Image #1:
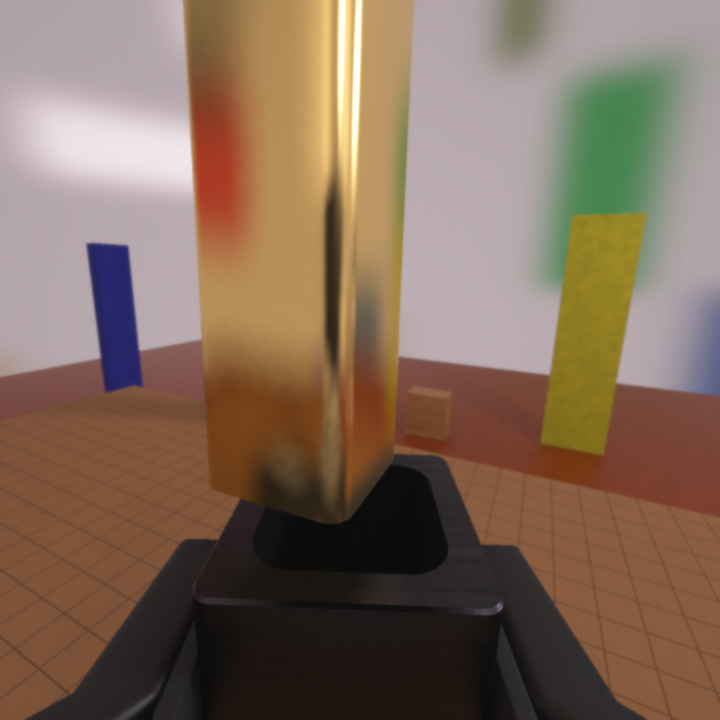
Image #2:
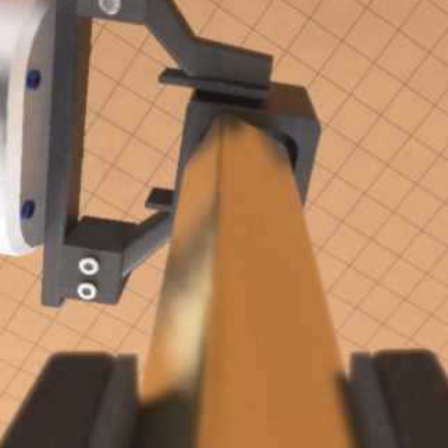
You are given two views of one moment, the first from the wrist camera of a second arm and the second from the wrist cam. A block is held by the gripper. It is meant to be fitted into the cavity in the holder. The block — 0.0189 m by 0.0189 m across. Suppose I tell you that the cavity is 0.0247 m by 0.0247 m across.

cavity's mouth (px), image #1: (352, 505)
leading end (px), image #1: (308, 468)
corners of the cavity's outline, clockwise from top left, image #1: (285, 460), (424, 465), (457, 576), (239, 568)
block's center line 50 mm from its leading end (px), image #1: (308, 39)
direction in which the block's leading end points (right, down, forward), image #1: [-0.02, 0.98, 0.19]
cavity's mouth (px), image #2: (244, 173)
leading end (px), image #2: (235, 162)
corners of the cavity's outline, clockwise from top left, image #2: (202, 119), (302, 135), (283, 223), (188, 209)
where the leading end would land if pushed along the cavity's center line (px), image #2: (236, 149)
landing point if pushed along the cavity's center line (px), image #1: (308, 517)
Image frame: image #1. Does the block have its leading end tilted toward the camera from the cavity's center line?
yes
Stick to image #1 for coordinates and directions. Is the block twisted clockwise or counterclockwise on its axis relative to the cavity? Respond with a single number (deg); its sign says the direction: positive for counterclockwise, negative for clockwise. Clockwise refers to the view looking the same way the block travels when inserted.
-22
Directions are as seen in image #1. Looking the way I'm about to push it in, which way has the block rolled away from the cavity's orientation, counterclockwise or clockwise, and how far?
Clockwise, 22°.
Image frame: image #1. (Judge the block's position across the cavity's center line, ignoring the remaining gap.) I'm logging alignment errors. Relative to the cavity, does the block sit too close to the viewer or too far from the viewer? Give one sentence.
It sits too close to the viewer.
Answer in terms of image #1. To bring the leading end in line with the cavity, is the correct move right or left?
right
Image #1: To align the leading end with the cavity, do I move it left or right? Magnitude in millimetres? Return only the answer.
right, 6.1 mm
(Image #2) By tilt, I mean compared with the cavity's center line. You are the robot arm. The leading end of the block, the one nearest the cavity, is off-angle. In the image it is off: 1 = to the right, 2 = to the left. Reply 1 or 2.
2
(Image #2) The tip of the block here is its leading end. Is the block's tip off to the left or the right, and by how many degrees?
The left, 2°
